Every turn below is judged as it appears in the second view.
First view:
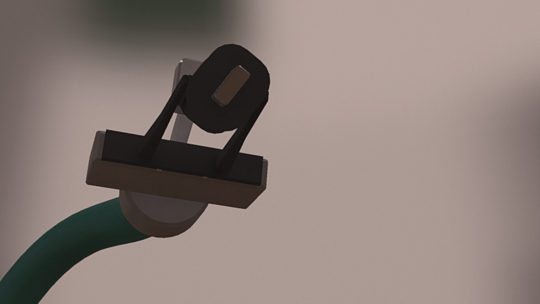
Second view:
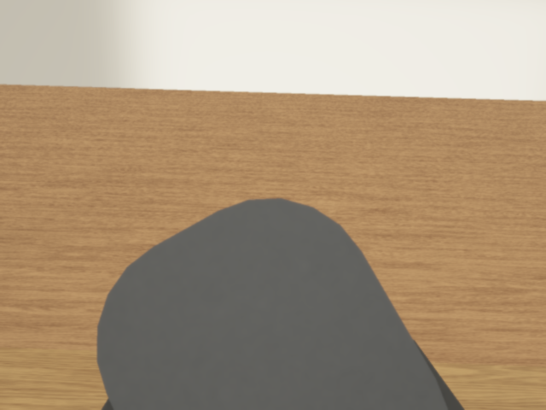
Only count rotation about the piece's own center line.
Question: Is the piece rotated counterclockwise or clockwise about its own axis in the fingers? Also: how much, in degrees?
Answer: counterclockwise, 29°
